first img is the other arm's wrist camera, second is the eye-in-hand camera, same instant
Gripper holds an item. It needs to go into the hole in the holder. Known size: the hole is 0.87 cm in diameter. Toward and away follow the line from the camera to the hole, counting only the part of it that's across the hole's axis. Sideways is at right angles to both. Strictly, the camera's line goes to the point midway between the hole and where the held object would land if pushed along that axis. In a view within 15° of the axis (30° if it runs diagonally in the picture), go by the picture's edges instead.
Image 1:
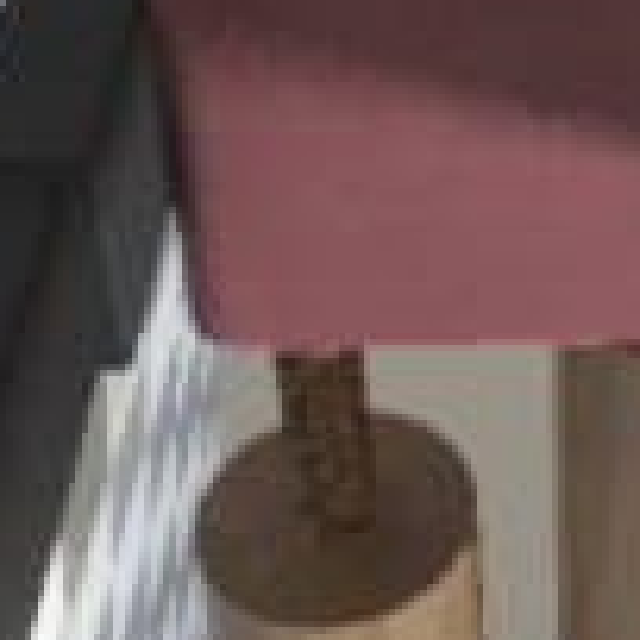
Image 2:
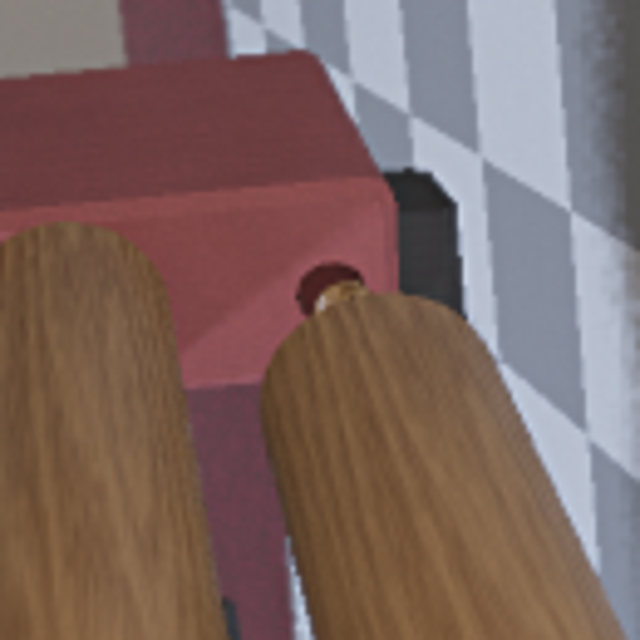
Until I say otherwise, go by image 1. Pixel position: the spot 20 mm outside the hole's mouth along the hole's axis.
(327, 440)
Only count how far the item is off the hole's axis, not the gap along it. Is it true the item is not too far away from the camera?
No
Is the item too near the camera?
No
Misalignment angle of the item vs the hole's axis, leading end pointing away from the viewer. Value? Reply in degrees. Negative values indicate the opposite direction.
0
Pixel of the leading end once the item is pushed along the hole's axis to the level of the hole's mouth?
(307, 249)
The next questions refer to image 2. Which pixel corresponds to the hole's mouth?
(331, 294)
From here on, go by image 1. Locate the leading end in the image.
(314, 323)
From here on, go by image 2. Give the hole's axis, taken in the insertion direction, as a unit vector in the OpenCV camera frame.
[-0.02, -0.33, 0.94]
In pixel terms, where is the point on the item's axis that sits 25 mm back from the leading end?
(384, 415)
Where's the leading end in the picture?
(346, 310)
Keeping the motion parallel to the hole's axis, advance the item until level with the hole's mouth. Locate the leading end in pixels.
(335, 281)
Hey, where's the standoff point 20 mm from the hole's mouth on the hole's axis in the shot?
(361, 371)
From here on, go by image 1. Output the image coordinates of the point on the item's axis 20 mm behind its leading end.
(334, 493)
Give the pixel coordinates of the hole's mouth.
(311, 262)
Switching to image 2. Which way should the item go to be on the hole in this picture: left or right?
left
